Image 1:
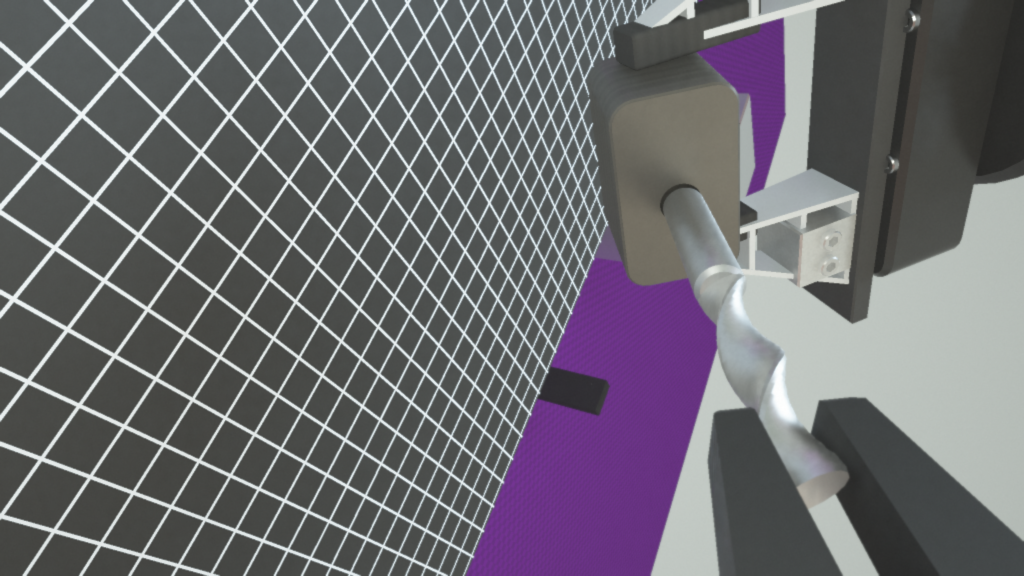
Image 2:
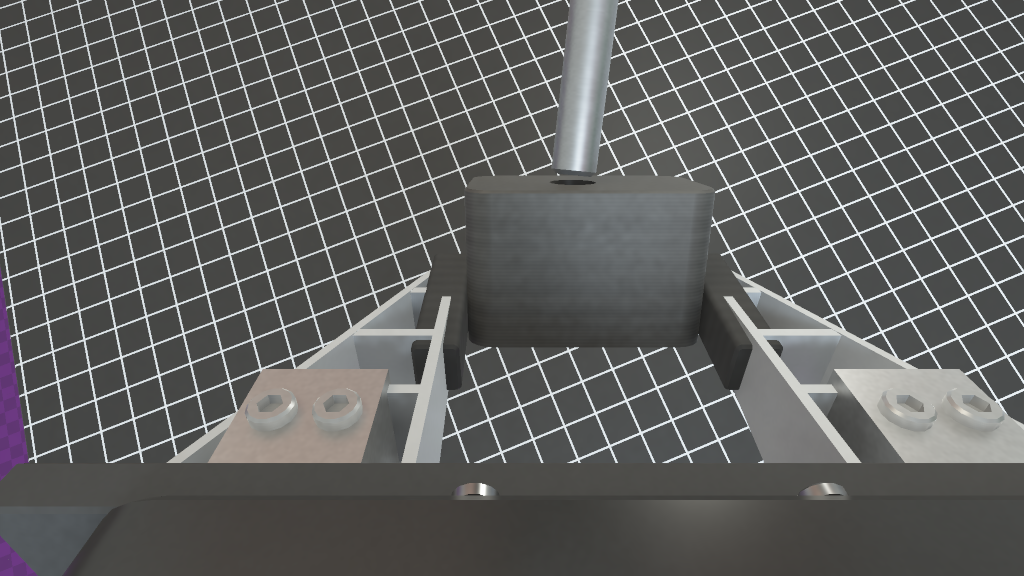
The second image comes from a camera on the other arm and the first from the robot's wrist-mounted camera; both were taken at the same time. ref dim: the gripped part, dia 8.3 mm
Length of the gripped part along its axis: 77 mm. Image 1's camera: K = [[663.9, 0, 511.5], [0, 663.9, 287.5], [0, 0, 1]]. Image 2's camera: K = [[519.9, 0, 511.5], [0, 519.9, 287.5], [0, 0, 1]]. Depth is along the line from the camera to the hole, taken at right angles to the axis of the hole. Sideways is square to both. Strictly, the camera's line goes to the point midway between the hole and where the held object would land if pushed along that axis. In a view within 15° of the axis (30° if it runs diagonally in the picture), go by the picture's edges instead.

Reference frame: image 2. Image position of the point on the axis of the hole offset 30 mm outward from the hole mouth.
(578, 3)
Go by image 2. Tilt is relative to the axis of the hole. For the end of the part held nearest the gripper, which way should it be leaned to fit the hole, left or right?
left
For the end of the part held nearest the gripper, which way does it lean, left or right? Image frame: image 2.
right
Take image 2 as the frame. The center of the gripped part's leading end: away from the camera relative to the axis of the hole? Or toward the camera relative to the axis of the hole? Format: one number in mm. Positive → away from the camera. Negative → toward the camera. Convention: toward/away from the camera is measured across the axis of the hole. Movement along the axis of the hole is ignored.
-0.1
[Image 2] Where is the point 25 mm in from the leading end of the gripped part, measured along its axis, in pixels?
(590, 30)
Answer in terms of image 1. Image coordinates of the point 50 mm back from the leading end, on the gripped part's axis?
(746, 344)
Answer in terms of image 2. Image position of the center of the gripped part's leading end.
(573, 175)
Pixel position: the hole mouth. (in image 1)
(680, 202)
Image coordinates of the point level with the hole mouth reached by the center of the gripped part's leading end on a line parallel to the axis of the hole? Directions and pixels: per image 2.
(572, 182)
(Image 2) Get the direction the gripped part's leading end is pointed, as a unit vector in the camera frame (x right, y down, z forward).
[-0.10, 0.97, 0.22]
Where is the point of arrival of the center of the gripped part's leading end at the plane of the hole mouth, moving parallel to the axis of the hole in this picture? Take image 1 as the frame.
(681, 202)
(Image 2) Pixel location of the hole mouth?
(572, 182)
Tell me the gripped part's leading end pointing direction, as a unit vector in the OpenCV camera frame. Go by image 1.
[0.05, -0.50, 0.87]
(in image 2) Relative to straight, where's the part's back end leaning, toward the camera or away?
It's leaning away from the camera.
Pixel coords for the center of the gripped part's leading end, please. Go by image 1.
(683, 205)
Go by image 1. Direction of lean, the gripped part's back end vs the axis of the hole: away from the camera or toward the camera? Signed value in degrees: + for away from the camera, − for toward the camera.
-7
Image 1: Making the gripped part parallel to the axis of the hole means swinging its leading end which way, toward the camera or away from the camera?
Toward
